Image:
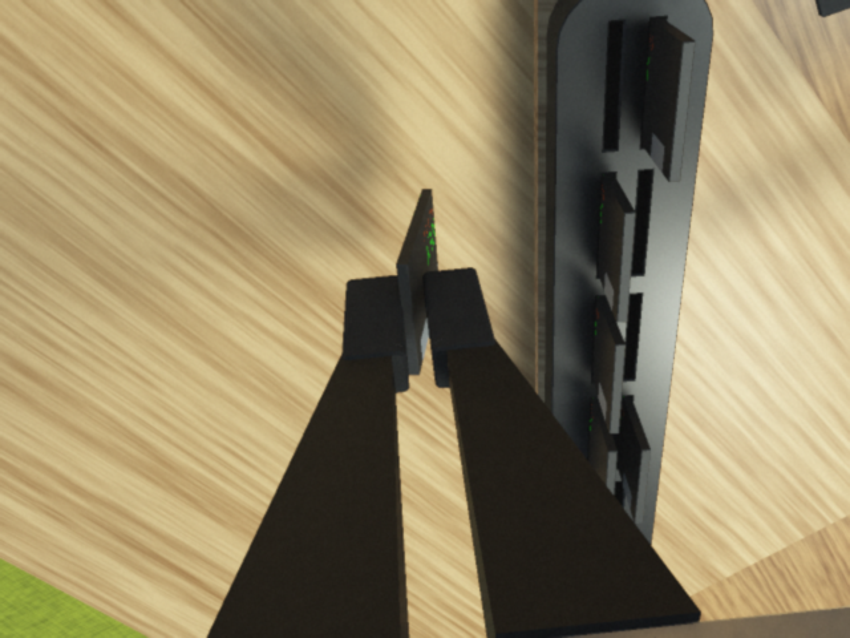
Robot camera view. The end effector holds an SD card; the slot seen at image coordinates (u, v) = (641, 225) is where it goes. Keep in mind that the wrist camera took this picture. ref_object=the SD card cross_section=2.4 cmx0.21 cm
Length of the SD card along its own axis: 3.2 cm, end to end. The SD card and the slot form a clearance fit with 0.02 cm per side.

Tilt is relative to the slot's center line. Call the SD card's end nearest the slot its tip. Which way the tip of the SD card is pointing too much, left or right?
It points too much to the right.
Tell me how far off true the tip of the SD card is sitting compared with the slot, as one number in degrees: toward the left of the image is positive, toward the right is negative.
-8°
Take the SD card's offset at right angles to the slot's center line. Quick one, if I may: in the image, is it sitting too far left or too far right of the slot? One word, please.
left
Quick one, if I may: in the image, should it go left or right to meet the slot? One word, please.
right
